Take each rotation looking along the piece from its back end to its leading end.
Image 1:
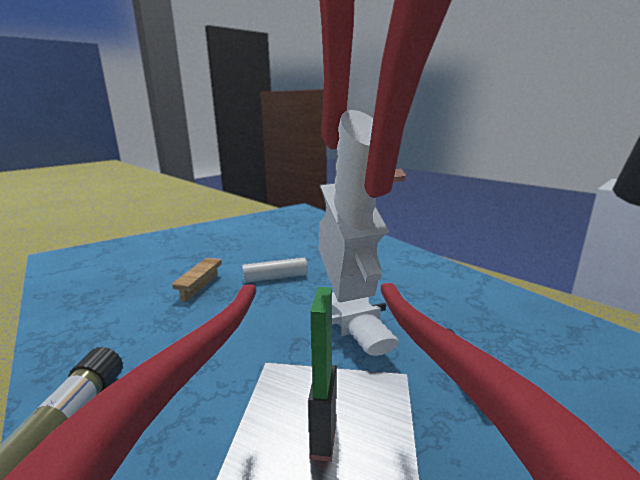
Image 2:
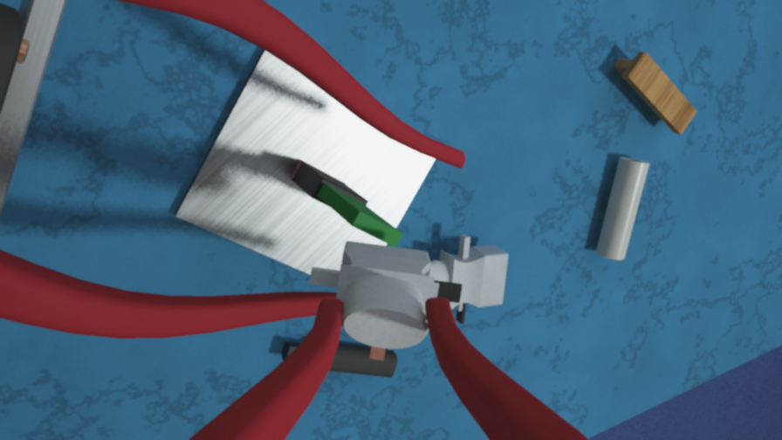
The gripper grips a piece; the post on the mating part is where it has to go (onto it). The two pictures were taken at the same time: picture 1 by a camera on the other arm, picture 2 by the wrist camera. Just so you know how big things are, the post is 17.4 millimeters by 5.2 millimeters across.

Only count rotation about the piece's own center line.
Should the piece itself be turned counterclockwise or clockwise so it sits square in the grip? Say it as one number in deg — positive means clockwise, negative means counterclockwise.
-9
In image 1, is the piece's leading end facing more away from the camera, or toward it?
Away
